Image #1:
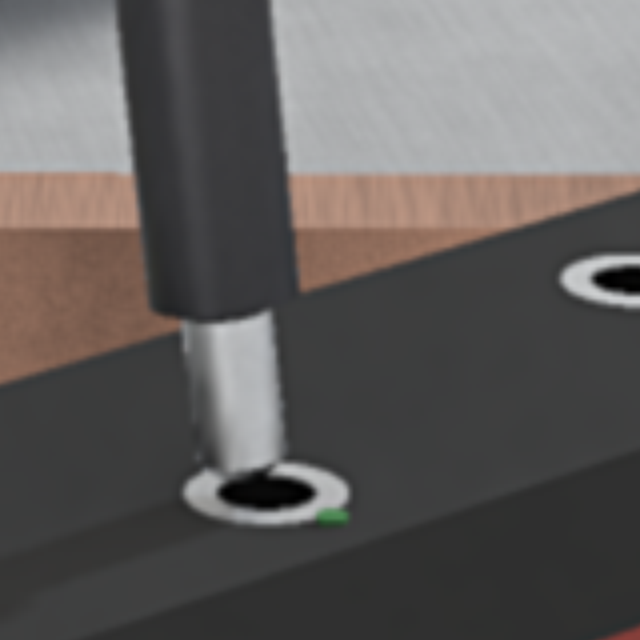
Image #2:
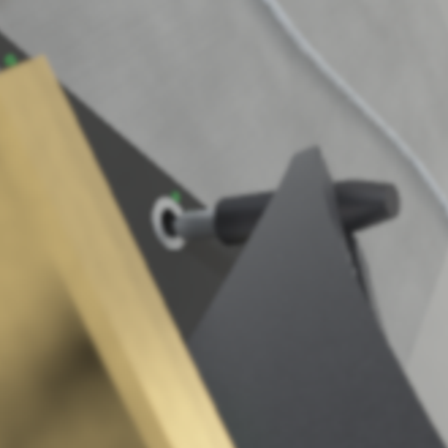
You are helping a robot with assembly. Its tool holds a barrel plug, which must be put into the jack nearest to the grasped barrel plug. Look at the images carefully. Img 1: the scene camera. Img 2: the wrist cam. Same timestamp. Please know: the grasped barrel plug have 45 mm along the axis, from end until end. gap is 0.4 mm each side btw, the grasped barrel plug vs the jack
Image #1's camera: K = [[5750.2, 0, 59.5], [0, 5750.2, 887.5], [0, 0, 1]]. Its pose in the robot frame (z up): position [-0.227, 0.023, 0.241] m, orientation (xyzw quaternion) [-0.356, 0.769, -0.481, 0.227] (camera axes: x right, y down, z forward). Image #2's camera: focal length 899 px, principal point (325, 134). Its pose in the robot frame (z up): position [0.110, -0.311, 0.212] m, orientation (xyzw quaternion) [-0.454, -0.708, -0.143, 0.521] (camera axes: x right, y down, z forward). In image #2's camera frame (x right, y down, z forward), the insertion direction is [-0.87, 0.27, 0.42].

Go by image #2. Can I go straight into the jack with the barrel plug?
Not yet. Swing the barrel plug's back end 7° up in the image and 3° away from the camera, pivoting on its tip. Move the barrel plug 1 mm up in the image and 1 mm toward the camera. Then guide it straight in.
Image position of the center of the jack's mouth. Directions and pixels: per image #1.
(266, 493)
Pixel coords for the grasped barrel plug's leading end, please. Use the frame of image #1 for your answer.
(243, 470)
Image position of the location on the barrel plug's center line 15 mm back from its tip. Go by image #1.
(217, 234)
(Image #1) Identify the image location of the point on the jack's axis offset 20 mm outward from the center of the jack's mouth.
(269, 184)
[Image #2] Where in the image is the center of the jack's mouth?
(170, 223)
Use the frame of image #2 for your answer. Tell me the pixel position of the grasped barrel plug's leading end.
(181, 227)
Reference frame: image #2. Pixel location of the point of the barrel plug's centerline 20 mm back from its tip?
(267, 216)
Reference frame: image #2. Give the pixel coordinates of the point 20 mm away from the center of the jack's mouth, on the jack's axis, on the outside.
(256, 198)
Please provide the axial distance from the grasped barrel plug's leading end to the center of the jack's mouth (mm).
2
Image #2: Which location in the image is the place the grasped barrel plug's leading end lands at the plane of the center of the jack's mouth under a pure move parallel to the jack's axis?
(174, 229)
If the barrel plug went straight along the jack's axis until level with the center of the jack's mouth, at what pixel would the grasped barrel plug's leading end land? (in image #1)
(242, 496)
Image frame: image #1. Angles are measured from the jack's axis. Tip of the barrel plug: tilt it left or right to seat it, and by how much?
Left by 6°
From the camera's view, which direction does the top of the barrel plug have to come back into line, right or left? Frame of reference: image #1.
Right
